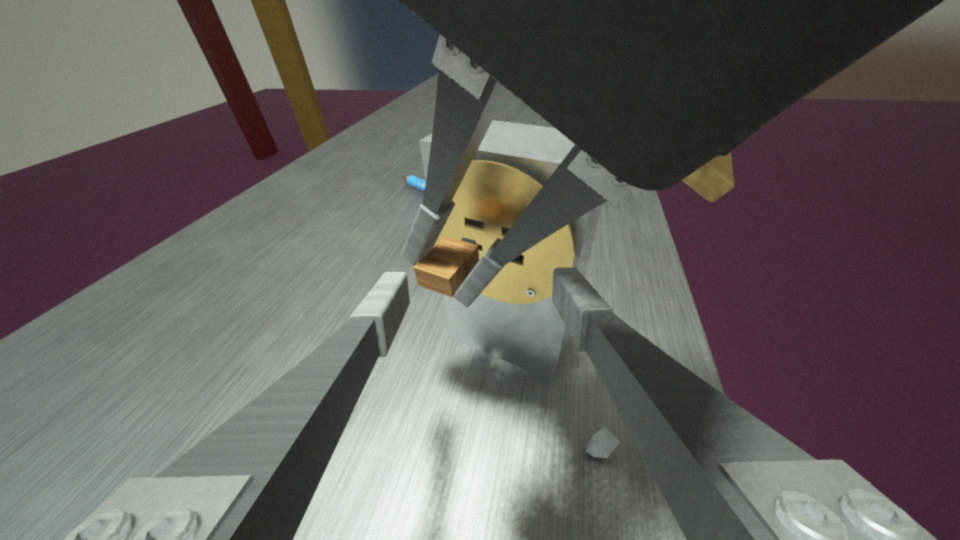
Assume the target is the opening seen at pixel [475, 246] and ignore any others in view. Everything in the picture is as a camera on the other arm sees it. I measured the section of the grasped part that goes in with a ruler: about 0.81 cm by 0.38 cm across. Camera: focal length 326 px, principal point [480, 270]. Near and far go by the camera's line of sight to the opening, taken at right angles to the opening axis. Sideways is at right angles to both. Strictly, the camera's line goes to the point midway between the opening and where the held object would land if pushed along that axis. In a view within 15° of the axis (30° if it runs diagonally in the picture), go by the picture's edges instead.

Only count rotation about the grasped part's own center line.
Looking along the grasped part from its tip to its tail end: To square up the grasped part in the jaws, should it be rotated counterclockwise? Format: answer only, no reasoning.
yes
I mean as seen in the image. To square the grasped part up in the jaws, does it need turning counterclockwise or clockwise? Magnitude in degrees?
clockwise, 31°
